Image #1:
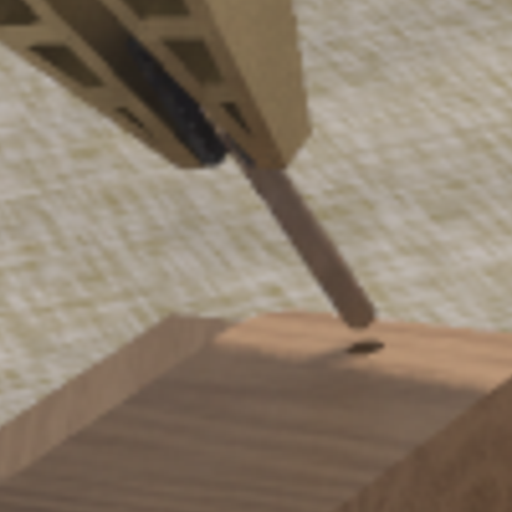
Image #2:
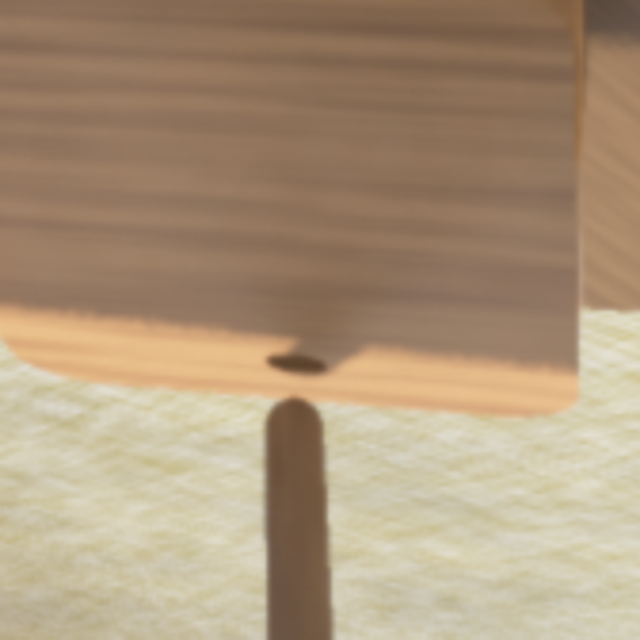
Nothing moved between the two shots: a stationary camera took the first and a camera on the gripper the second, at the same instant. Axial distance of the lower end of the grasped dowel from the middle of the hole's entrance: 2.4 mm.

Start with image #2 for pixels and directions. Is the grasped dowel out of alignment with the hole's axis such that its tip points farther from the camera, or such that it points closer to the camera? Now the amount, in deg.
Farther, 25 degrees
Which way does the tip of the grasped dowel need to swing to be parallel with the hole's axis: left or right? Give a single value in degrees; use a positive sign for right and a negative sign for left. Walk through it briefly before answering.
Tip at [293, 405]
10 mm back along its center line: [297, 536]
If it were straight, that would be at [276, 564]
The difference has a component of 17.8 px right
At about 15.69 px/mm, that's 17.8 / 15.69 = 1.1 mm
Its tail end leans asin(1.1 / 10) = 6° that way, so its tip points left
Answer: +6
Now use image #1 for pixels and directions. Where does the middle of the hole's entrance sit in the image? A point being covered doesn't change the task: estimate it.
[364, 348]
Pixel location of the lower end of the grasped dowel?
[366, 325]
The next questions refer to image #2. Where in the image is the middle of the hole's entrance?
[296, 364]
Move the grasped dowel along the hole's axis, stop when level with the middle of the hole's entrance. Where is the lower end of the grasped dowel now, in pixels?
[297, 368]
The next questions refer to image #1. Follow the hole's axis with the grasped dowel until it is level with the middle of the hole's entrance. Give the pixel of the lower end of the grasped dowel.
[369, 345]
